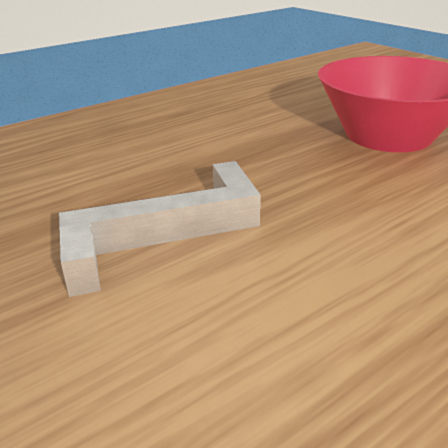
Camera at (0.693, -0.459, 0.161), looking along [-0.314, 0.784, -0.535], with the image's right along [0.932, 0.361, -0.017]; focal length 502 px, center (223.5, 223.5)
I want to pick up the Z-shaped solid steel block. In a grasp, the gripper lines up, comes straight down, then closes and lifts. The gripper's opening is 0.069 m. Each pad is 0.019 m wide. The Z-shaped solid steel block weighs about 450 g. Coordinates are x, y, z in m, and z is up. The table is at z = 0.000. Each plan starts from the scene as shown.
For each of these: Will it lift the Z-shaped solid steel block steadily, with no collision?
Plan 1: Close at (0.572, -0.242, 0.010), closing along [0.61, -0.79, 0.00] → Yes.
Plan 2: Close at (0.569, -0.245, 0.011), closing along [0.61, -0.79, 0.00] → Yes.
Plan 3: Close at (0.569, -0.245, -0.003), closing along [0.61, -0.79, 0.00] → No.
